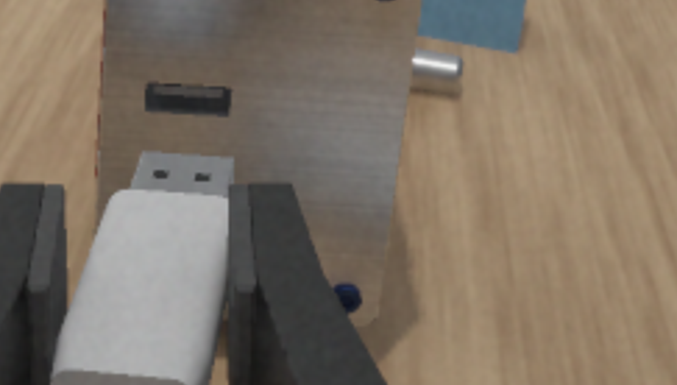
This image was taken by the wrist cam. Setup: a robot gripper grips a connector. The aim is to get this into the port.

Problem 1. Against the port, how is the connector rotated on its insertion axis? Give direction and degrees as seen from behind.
Anticlockwise 4.0°

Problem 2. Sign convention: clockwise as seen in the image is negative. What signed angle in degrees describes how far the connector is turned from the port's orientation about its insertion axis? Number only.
4.0

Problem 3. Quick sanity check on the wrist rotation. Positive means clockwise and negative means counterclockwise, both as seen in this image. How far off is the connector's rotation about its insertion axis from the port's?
-4.0°

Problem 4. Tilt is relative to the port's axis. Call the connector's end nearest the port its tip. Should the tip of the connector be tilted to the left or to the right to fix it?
The tip should be tilted to the left.
